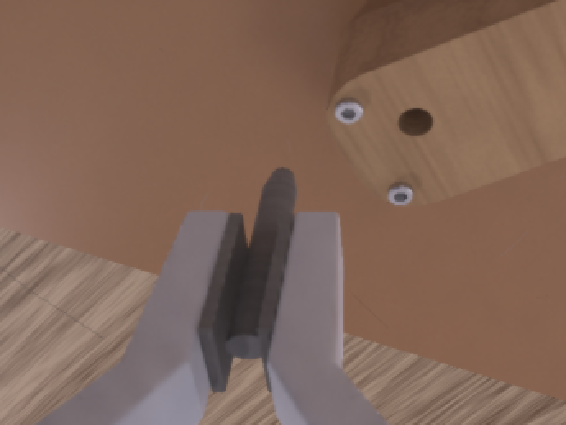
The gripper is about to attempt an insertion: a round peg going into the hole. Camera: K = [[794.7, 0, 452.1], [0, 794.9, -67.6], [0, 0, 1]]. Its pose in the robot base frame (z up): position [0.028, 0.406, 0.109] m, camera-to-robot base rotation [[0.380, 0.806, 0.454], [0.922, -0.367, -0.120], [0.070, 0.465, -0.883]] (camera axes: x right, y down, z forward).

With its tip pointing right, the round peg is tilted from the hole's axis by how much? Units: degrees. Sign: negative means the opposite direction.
3

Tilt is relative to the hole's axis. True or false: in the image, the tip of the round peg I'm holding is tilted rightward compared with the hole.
True

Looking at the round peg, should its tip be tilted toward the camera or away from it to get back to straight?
away

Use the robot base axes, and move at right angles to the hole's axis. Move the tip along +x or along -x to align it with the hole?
+x

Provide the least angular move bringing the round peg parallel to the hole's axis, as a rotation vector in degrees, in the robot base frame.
[-4, -2, 0]

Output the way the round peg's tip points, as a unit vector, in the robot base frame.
[-0.03, 0.07, -1.00]

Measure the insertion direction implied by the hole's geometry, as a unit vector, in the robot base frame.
[0.00, 0.00, -1.00]

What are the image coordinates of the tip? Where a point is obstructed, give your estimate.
(283,175)

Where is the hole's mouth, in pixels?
(415,122)

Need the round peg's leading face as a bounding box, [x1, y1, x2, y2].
[272, 167, 294, 183]

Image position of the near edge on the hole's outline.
(417,108)

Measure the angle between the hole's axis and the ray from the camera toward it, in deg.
41

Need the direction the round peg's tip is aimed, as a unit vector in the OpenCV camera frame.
[-0.02, -0.52, 0.86]

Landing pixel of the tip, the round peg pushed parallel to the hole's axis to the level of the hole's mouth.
(291,123)
